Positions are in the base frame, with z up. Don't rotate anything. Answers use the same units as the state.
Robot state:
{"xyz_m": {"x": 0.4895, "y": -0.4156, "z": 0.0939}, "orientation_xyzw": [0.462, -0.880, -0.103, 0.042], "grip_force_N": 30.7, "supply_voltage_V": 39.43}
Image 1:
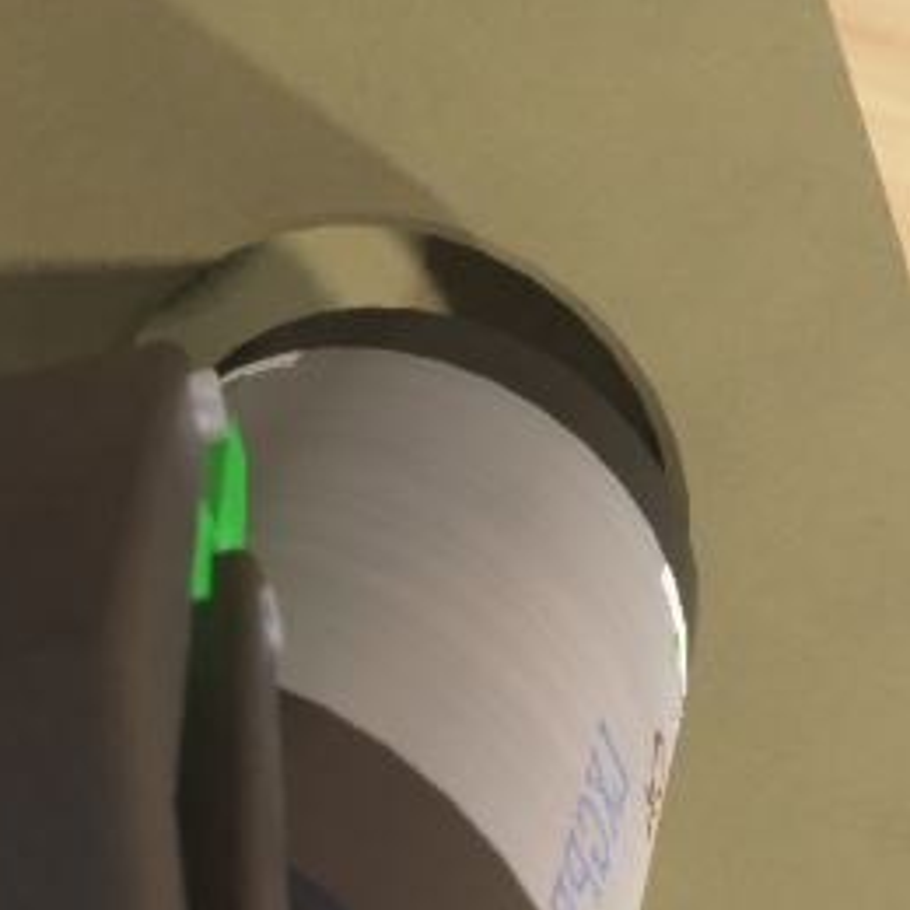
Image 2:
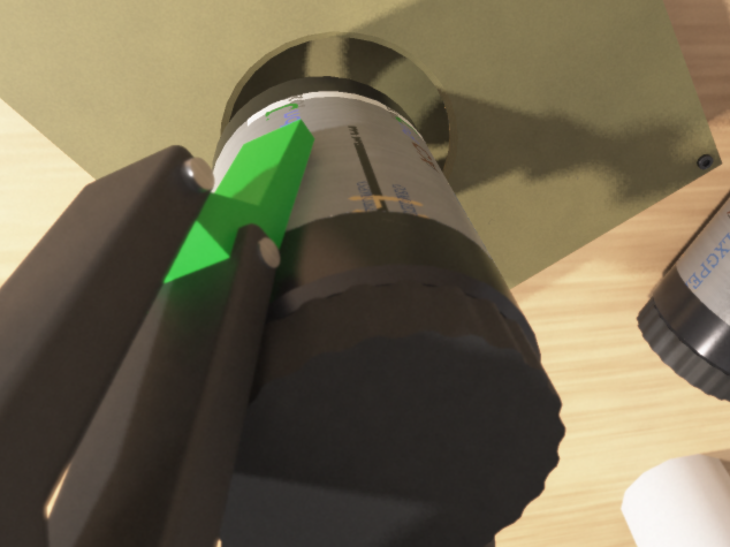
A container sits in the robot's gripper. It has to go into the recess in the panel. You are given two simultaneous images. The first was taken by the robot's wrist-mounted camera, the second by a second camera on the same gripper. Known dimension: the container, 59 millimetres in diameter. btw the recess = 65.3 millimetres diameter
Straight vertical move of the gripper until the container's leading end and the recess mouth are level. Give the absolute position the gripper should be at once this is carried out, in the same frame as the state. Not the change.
{"x": 0.4895, "y": -0.4156, "z": 0.0805}
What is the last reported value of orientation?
[0.462, -0.880, -0.103, 0.042]
